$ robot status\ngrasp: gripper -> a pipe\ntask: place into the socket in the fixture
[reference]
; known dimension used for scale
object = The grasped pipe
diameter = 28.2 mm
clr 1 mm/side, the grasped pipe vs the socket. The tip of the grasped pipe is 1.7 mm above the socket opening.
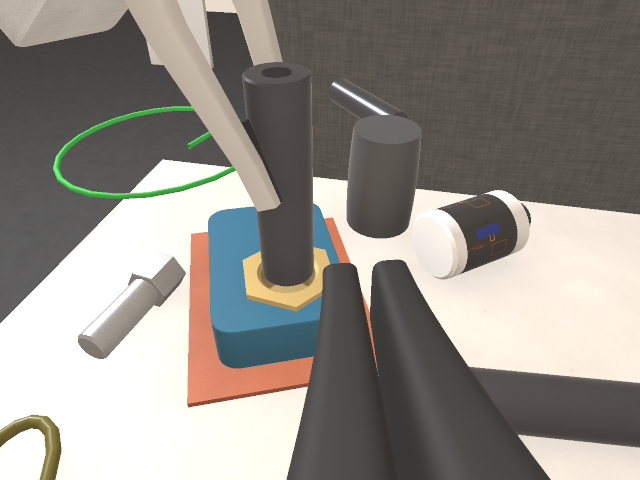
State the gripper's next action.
It's lined up and straight, so push it straight in.
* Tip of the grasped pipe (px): [288, 268]
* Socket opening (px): [288, 270]
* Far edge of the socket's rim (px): [287, 253]
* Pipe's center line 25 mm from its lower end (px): [286, 232]
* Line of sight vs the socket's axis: 48°
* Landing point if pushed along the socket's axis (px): [288, 270]
